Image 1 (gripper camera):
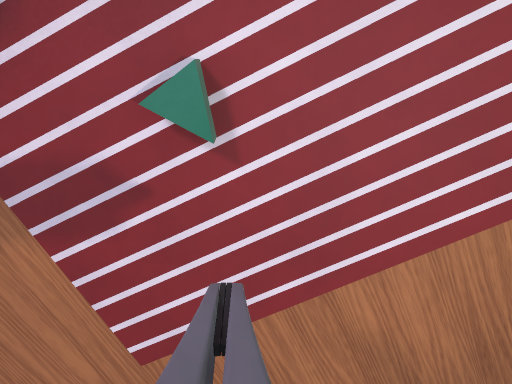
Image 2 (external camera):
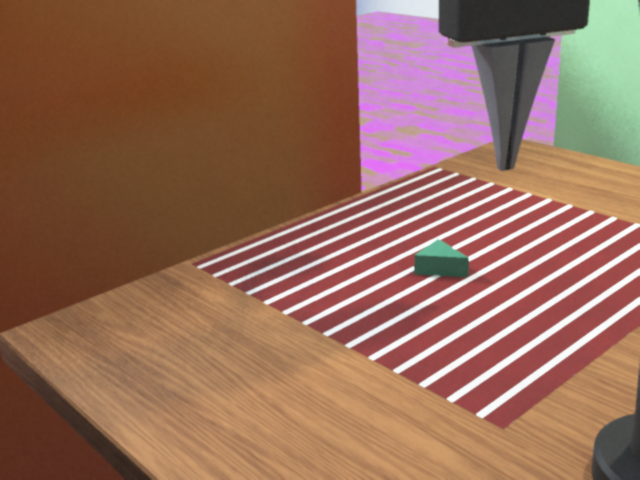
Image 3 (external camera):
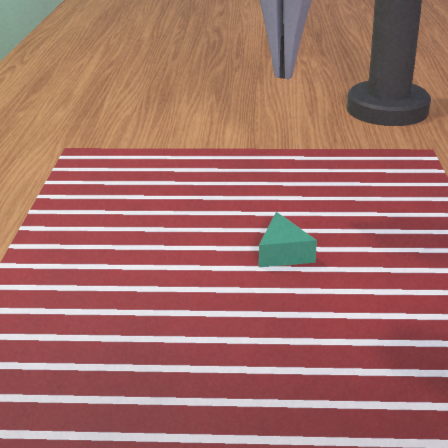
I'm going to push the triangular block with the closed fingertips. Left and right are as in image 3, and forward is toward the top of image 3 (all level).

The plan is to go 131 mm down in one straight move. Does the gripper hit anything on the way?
Yes.
